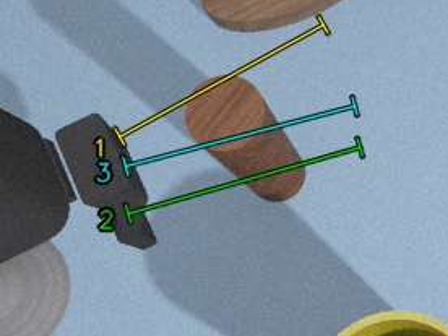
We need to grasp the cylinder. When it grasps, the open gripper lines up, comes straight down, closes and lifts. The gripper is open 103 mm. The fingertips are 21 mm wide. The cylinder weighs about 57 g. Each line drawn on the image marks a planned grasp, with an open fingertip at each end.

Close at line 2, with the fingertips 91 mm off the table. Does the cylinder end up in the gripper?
No
